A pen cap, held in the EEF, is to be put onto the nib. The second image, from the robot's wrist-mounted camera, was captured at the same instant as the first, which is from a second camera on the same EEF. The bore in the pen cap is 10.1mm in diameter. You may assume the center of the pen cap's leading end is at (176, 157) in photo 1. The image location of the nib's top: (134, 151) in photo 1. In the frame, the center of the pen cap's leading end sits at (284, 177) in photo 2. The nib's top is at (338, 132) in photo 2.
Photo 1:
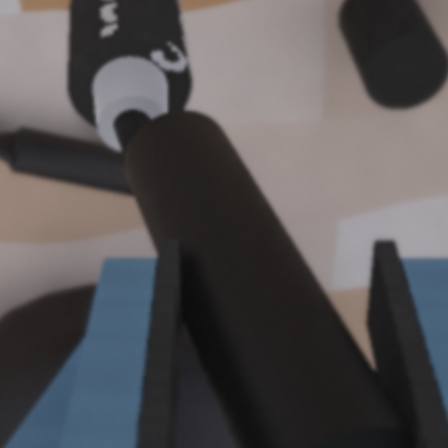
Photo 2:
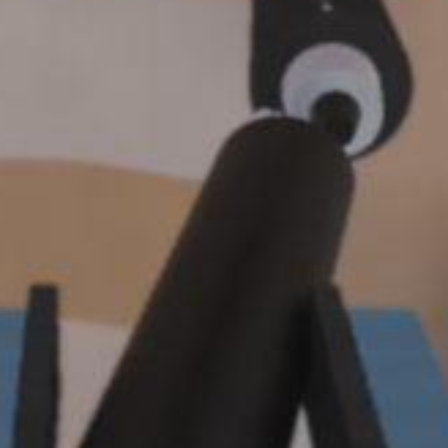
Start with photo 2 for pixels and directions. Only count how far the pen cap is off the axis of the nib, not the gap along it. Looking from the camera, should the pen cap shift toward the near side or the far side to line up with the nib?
Near side

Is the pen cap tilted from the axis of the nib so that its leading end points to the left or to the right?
right

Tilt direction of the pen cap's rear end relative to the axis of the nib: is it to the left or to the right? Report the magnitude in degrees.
left, 11°

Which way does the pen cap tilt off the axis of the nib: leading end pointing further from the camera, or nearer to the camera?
nearer

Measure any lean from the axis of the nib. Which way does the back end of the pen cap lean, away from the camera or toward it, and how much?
Away from the camera, 6 degrees.
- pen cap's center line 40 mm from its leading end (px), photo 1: (309, 417)
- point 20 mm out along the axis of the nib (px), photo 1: (142, 275)
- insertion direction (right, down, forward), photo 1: [-0.12, -0.62, 0.78]
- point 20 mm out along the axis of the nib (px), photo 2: (355, 221)
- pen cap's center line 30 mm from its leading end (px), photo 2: (205, 397)
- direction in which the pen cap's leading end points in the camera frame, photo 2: [0.29, -0.47, 0.84]
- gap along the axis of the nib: 5 mm
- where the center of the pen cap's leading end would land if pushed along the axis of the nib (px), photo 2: (283, 158)
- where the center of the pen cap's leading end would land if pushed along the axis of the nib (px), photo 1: (173, 131)

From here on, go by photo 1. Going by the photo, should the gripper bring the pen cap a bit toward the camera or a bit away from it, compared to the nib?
A bit away from the camera, 2 mm.

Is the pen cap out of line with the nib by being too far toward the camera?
Yes

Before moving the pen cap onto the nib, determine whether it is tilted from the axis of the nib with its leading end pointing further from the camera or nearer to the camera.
further
